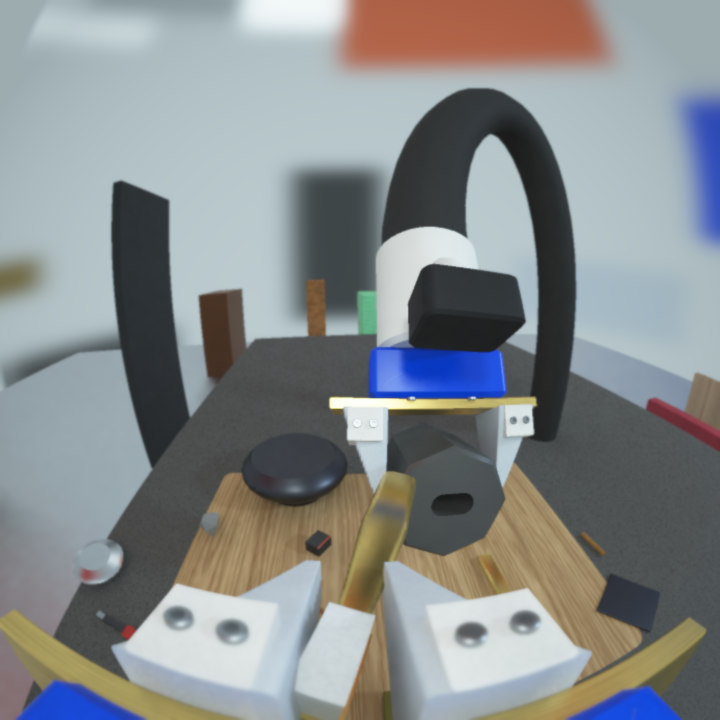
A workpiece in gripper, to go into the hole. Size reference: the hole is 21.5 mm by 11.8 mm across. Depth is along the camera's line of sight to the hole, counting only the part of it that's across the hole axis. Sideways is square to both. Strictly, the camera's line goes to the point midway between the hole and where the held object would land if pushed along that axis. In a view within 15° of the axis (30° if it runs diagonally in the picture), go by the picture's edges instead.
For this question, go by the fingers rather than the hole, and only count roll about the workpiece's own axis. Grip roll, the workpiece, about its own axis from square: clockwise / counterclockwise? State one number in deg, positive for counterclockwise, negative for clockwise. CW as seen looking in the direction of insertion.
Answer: -10
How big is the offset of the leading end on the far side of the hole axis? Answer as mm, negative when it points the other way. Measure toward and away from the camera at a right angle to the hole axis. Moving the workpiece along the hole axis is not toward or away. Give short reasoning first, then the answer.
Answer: Leading end at [400, 476], hole at [452, 504]
Gap along the axis ≈ 1.3 mm
Pushed straight in, it lands at [399, 475]
Its miss has a component of 52.1 px towards the camera
Scale that way ≈ 1.88 px/mm
Offset = 52.1 / 1.88 = 27.7 mm
Answer: -27.7
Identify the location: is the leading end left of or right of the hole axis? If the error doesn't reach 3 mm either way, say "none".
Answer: left
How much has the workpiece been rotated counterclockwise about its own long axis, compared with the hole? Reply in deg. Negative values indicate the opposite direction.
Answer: -10
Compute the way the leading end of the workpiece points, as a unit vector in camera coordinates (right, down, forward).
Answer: [0.24, -0.05, 0.97]
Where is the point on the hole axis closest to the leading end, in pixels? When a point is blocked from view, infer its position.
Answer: [453, 505]
